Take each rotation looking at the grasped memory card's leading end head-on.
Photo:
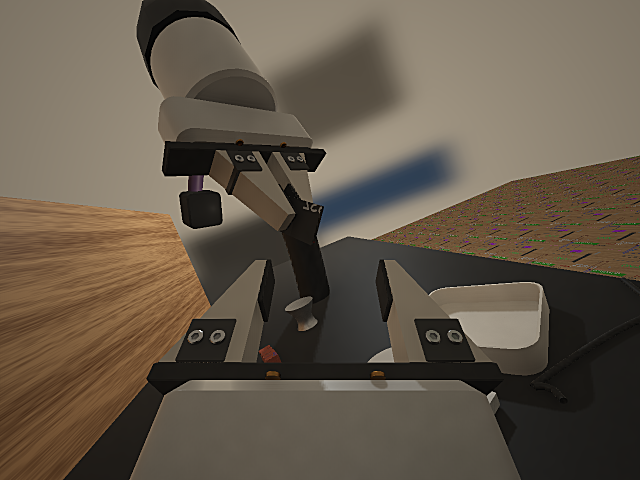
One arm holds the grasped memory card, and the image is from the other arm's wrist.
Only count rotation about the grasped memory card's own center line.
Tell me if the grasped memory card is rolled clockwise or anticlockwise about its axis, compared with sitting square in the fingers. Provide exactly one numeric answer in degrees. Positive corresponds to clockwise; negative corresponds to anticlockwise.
16
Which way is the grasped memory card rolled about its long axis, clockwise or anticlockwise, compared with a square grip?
clockwise
